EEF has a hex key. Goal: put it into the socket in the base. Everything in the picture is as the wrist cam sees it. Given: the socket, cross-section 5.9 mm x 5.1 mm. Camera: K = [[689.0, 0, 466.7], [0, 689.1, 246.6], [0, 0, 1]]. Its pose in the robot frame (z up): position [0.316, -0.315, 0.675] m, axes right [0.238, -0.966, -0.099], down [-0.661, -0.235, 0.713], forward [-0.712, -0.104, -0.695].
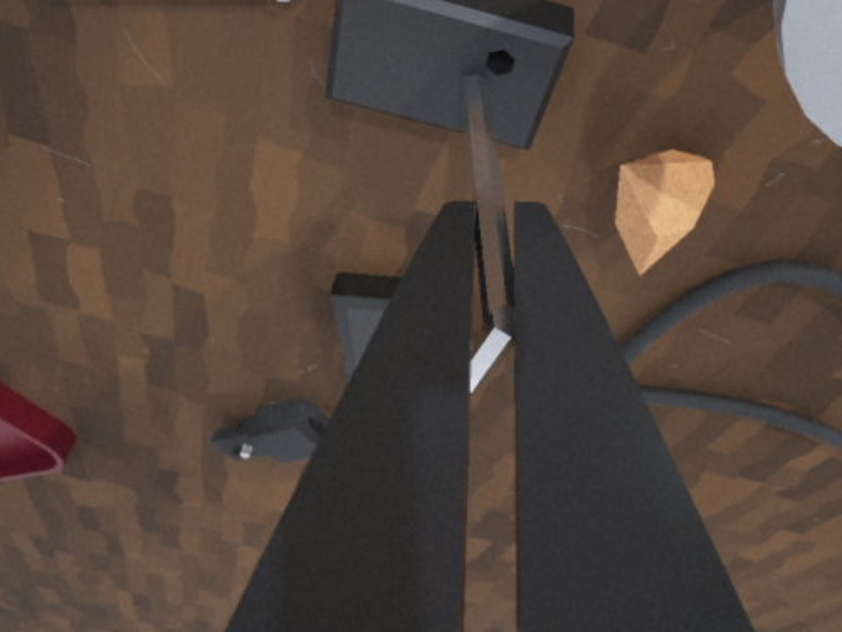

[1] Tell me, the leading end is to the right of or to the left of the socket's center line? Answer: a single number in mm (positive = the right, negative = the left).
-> -4.4

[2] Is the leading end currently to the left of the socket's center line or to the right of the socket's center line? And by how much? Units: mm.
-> left, 4.4 mm

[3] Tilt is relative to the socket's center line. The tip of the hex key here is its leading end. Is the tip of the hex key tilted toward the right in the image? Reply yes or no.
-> no

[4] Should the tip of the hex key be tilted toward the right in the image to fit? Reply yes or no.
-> yes

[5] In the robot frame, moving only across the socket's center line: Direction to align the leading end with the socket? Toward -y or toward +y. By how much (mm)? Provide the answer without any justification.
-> -y, 3.8 mm

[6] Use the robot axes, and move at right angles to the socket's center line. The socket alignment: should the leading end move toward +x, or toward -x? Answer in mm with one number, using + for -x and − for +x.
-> -5.4

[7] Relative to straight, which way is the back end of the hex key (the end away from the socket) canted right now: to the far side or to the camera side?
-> Far side

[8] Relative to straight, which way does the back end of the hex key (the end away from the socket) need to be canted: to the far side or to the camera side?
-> Camera side

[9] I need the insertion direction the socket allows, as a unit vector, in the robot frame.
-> [0.00, 0.00, -1.00]

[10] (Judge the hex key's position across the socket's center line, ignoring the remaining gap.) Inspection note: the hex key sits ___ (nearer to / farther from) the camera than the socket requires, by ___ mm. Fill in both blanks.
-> Farther from, 4.8 mm

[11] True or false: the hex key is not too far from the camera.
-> False

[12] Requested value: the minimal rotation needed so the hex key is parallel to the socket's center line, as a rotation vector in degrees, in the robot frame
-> [-12, 6, 0]

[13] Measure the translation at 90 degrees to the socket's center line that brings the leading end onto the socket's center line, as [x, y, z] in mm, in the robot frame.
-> [5.4, -3.8, 0.0]

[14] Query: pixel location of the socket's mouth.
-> [500, 62]

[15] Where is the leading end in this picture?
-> [473, 83]

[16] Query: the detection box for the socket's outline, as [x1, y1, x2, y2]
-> [485, 49, 514, 75]

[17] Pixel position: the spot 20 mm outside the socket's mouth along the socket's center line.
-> [492, 124]

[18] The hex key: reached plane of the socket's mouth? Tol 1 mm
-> yes

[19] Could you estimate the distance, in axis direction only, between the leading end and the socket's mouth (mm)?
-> 0.9 mm

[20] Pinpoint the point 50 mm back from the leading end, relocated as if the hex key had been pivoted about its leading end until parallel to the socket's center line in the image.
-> [441, 274]

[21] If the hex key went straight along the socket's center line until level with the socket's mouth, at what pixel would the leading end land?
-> [474, 81]
